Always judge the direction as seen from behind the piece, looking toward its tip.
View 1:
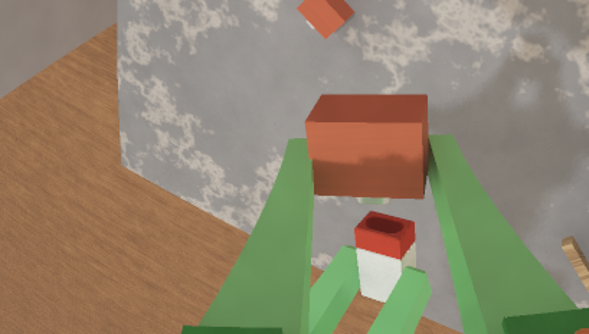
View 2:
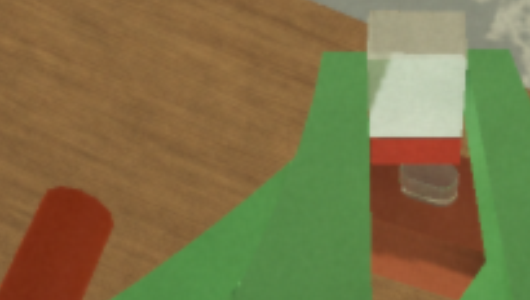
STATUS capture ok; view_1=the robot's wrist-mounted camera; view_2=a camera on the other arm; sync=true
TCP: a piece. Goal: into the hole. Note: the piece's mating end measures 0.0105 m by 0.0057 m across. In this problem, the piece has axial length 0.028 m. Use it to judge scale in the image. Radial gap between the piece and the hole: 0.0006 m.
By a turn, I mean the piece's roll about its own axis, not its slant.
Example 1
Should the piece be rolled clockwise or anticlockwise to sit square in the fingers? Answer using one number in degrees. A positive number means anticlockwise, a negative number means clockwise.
13
